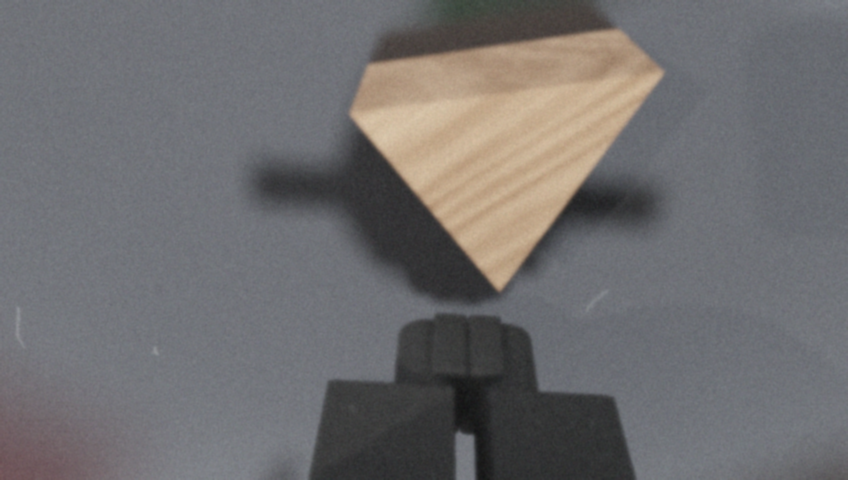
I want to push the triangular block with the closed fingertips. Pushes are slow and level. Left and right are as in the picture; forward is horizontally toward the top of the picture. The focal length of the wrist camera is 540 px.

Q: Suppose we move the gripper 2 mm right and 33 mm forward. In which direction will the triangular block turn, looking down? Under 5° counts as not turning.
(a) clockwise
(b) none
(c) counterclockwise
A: c

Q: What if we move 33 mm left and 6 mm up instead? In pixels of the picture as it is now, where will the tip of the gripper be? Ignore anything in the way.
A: (303, 366)

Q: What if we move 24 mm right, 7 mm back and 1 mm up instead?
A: (573, 375)

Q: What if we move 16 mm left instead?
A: (389, 345)
